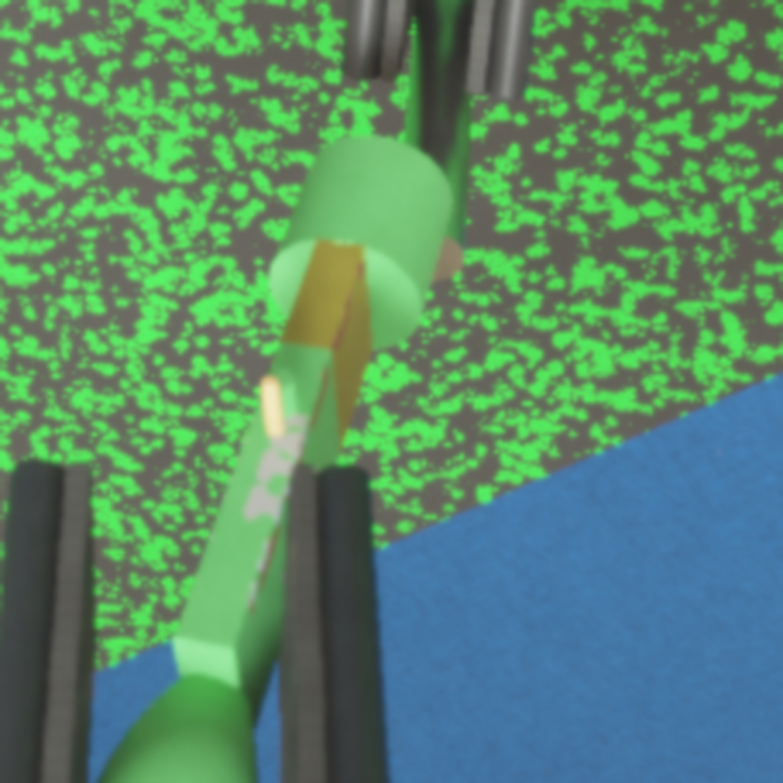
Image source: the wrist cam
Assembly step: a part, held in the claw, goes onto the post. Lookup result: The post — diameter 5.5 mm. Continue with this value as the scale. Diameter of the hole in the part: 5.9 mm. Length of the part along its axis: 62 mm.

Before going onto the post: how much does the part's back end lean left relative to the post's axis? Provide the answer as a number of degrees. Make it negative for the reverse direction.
9
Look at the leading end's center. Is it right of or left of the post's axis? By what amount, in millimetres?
4 mm left
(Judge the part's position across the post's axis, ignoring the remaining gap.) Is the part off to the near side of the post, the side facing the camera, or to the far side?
near
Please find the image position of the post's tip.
x=429, y=256
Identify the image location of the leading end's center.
x=380, y=188
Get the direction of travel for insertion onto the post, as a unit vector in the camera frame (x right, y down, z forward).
[0.13, -0.63, 0.77]
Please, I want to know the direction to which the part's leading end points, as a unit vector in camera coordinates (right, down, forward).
[0.29, -0.60, 0.74]
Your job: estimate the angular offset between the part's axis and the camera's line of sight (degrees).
46
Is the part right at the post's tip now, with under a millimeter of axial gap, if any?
yes
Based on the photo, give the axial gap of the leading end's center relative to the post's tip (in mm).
1
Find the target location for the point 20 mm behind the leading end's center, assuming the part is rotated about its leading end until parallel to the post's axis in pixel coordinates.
x=359, y=400
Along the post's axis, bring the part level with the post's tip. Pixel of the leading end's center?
x=381, y=178
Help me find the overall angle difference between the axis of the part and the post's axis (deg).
9
